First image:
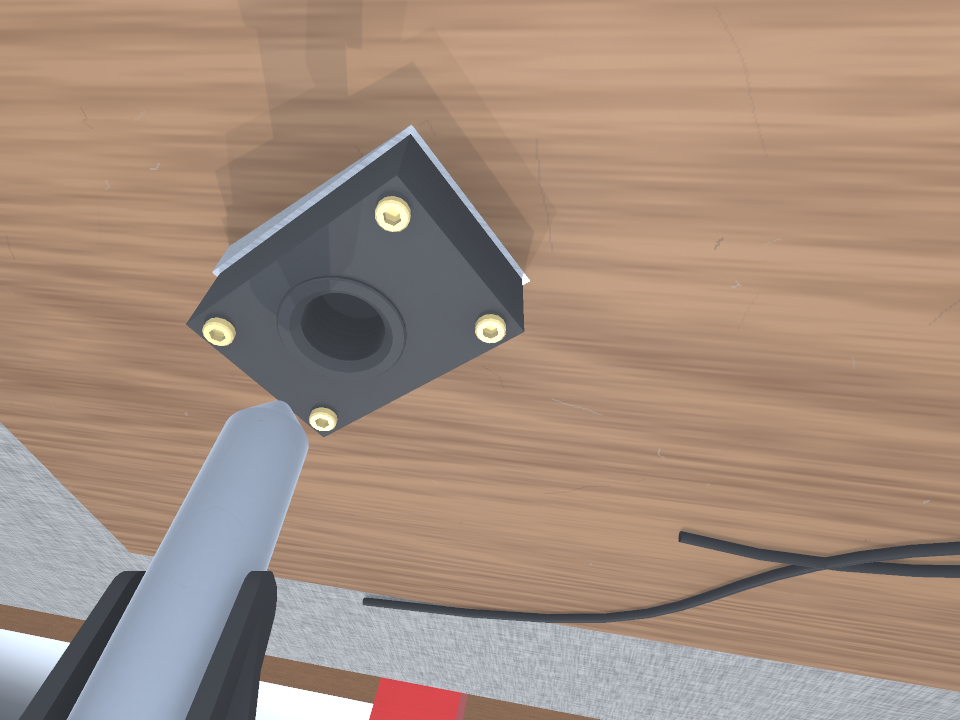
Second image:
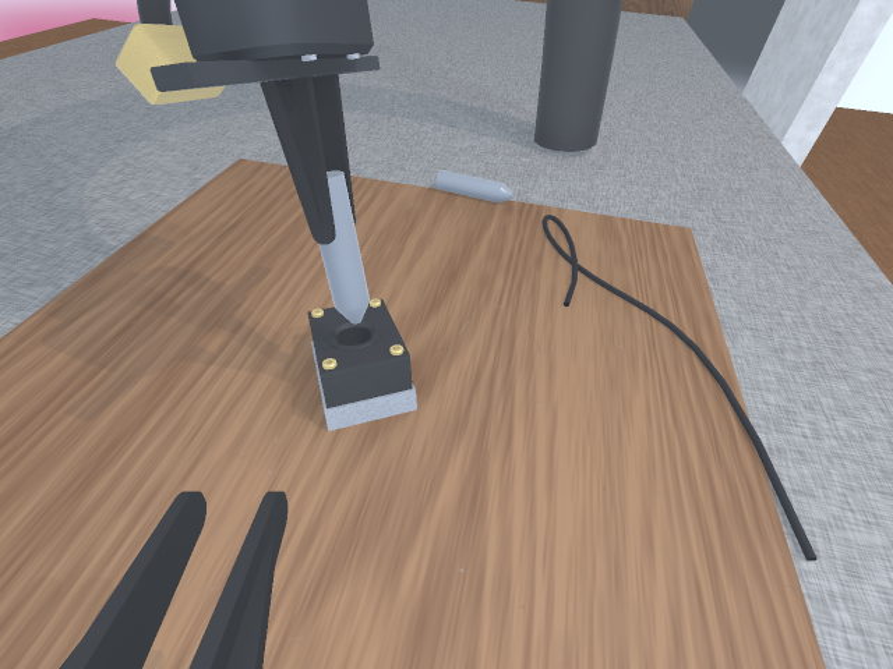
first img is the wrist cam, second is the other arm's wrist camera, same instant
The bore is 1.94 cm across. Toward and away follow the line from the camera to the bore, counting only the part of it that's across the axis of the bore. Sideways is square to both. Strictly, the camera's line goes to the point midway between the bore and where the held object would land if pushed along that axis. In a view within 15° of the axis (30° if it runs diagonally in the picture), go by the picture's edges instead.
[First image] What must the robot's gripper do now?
Swing the grasped peg's rear end 6 deg away from the viewer, pivoting on its tip. Move the grasped peg 6.8 mm to the right and 13.1 mm toward the viewer. Then push it straight in.
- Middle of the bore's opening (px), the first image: x=341, y=333
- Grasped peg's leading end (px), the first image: x=279, y=408
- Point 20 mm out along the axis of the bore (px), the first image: x=321, y=393
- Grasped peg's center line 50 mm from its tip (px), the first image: x=190, y=614
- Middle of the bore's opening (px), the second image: x=353, y=333
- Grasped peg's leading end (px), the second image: x=356, y=321
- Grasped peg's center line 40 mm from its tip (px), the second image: x=338, y=244
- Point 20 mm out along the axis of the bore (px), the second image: x=348, y=300
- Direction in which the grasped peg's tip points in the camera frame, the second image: [0.10, 0.86, 0.50]
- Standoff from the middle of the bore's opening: 15.5 mm
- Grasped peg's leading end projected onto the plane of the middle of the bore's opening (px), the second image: x=360, y=347
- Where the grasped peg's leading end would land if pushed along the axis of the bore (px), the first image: x=298, y=363
